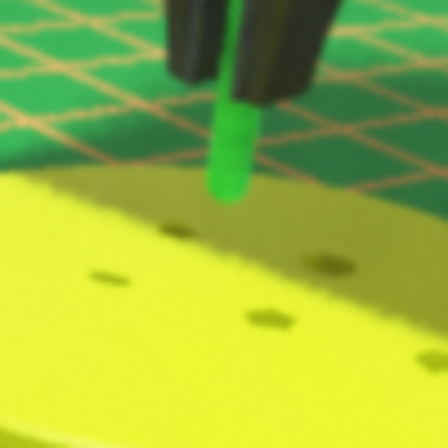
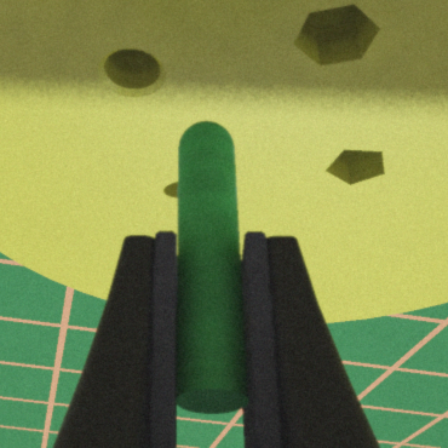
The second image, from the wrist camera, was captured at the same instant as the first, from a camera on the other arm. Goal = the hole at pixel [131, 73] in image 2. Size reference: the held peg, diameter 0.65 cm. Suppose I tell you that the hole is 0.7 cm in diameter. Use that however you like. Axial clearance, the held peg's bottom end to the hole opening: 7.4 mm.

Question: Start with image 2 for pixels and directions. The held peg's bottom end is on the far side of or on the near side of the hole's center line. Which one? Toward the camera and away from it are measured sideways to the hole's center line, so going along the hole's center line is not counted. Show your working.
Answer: Image 2: leading end at [205, 127], hole at [131, 73]
Image 1: leading end at [224, 201], hole at [177, 229]
Let g be the gap along the axis, d the offset away from image 2's camera, and s the offset to the right in image 2
s ≈ 9.4 mm
In image 2 it looks 5.2 mm out along the axis: 0.71 g + 0.7 d - 0.05 s = 5.2
In image 1 it looks 4.7 mm out along the axis: 0.94 g - 0.26 d - 0.22 s = 4.7
Solving: g = 7.4 mm, d = 0.6 mm
Answer: Far side

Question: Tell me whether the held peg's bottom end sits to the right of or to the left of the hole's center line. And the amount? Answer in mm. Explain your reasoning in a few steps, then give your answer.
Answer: Leading end at [205, 127], hole at [131, 73]
Gap along the axis ≈ 7.4 mm
Pushed straight in, it lands at [207, 82]
Its miss has a component of 75.8 px right
Scale that way ≈ 8.09 px/mm
Offset = 75.8 / 8.09 = 9.4 mm
Answer: 9.4 mm right

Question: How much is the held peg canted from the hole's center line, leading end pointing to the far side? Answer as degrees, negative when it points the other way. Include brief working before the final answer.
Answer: If it were straight, the held peg would be seen about 49° from end-on
It's seen about 49° from end-on
Its rear end leans 49 - 49 = 0°
Answer: 0

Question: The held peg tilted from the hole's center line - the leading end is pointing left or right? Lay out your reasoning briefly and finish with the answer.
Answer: Leading end at [205, 127]
30 mm back along its center line: [211, 376]
If it were straight, that would be at [199, 376]
The difference has a component of 12.4 px right
At about 10.9 px/mm, that's 12.4 / 10.9 = 1.1 mm
Its rear end leans asin(1.1 / 30) = 2° that way, so its leading end points left
Answer: Left
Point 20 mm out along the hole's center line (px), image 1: [189, 101]
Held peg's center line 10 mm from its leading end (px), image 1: [234, 137]
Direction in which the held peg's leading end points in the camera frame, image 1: [-0.12, 0.84, 0.53]
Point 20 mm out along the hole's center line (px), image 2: [115, 208]
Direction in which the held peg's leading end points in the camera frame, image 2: [0.01, -0.78, 0.62]
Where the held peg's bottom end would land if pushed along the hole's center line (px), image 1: [219, 248]

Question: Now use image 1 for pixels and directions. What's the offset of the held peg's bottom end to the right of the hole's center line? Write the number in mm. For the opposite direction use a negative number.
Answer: 6.8

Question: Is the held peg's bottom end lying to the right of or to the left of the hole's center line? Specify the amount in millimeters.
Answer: 6.8 mm right
